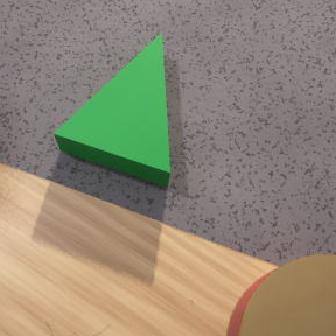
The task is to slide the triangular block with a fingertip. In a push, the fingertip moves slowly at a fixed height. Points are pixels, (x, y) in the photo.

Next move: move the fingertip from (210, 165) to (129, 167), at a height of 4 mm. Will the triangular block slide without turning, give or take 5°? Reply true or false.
false
